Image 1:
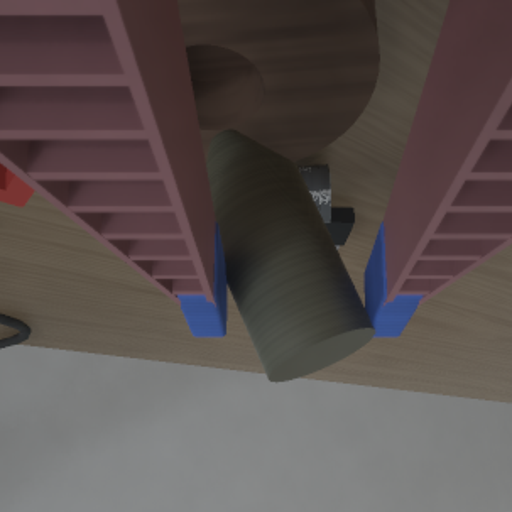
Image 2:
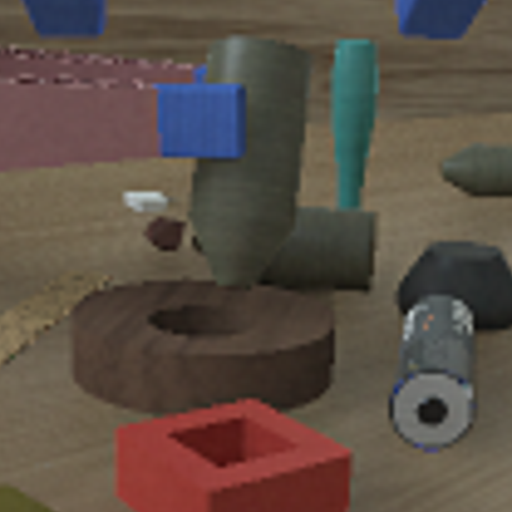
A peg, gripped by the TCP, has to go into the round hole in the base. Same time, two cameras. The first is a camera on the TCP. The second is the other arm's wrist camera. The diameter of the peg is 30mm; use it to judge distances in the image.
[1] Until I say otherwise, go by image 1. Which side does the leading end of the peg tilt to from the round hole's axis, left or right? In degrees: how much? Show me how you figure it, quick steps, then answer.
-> Leading end at (225, 142)
50 mm back along its center line: (296, 299)
If it were straight, that would be at (231, 313)
The difference has a component of 65.2 px right
At about 3.81 px/mm, that's 65.2 / 3.81 = 17.1 mm
Its tail end leans asin(17.1 / 50) = 20° that way, so its leading end points left
Answer: Left, 20°
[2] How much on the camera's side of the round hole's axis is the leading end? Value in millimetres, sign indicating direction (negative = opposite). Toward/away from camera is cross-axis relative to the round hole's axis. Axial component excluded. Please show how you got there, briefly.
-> Image 1: leading end at (225, 142), round hole at (208, 91)
Image 2: leading end at (233, 287), round hole at (203, 320)
Let g be the gap along the axis, d the offset away from image 1's camera, and s the offset to the right in image 1
s ≈ 4.1 mm
In image 1 it looks 11.9 mm out along the axis: 0.76 g + 0.65 d - 0.01 s = 11.9
In image 2 it looks 8.2 mm across the axis (right is positive): 0.94 d + 0.35 s = 8.2
Solving: g = 9.6 mm, d = 7.2 mm
Answer: -7.2
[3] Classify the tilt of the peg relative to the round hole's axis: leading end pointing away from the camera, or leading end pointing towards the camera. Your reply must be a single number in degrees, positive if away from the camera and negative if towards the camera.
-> 2
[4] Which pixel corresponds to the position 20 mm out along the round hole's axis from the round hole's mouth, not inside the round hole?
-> (210, 159)
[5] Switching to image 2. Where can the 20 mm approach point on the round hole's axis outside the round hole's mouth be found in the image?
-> (205, 250)
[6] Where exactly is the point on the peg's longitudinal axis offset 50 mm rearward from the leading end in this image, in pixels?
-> (254, 110)
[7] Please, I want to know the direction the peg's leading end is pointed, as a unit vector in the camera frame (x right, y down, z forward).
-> [-0.12, 0.98, -0.18]
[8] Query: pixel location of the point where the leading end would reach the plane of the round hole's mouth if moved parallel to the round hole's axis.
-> (232, 320)
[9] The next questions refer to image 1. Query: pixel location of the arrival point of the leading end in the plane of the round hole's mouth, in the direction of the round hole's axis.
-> (224, 111)
